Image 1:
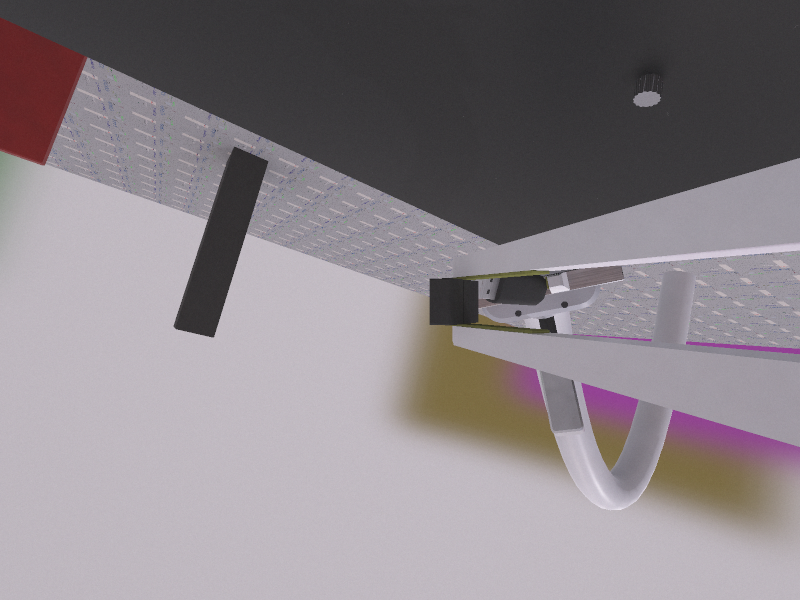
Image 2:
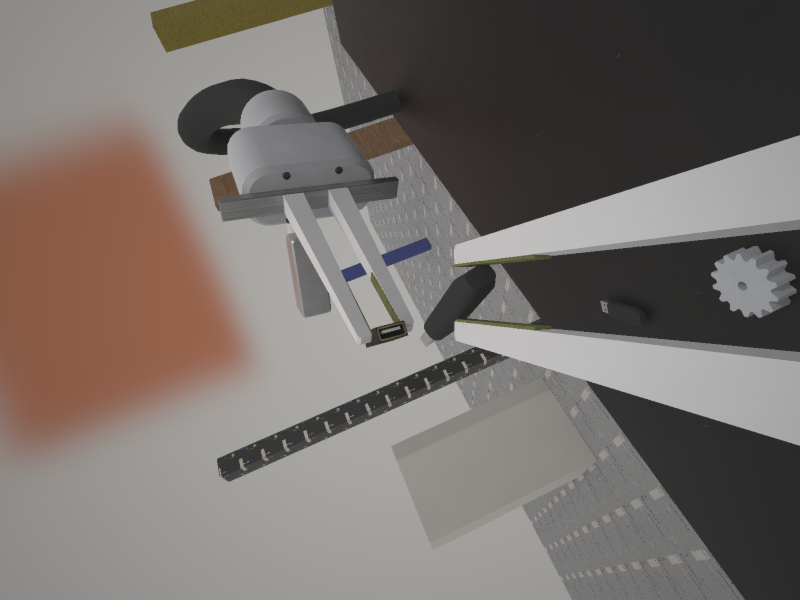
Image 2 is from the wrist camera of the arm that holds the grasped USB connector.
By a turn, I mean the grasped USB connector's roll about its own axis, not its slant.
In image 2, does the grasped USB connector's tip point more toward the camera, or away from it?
away
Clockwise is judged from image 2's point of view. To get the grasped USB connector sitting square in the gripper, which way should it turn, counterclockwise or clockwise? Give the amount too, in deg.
clockwise, 31 degrees
